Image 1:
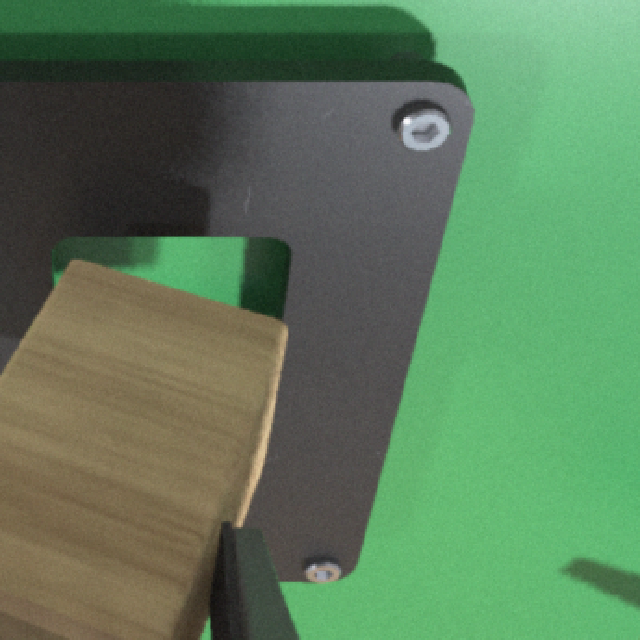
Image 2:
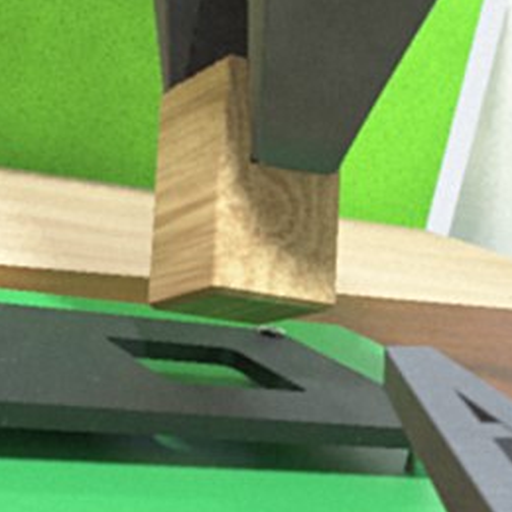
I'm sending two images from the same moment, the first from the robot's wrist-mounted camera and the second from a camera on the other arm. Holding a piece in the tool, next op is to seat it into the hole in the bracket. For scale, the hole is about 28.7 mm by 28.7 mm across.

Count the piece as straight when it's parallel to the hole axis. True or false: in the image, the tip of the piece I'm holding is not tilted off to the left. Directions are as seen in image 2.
True

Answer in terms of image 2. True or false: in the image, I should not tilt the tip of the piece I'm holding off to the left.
False

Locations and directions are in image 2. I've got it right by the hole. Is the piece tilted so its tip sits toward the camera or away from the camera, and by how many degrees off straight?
Tip toward the camera, 20°

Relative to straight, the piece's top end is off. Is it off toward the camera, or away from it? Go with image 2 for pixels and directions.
away

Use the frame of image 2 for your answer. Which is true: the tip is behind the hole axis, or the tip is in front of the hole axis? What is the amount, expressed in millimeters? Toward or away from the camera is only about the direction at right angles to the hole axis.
2.6 mm behind

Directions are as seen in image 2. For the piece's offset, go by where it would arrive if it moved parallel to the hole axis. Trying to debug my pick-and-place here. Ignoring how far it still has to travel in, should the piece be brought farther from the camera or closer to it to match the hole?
Closer

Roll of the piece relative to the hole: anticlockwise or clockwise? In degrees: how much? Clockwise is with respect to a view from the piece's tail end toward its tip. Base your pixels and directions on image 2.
1° clockwise

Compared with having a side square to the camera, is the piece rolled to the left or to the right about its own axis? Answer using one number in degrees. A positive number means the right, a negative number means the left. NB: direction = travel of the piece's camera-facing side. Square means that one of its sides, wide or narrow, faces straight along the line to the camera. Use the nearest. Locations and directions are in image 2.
31
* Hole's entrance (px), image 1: (168,318)
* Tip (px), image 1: (172,358)
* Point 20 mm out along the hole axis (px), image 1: (175,454)
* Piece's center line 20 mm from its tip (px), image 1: (108,494)
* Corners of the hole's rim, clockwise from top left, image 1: (50,236), (295,237), (272,391), (56,389)
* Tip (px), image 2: (239,310)
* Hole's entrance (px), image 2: (204,363)
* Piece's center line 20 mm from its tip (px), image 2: (244,202)
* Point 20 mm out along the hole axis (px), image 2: (227,255)
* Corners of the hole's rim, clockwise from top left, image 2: (101,335), (233,347), (312,393), (170,382)
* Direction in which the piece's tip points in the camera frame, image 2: [-0.06, 0.99, -0.12]
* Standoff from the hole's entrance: 10.4 mm
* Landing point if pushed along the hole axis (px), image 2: (226,365)
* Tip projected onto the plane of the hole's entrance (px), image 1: (168,292)
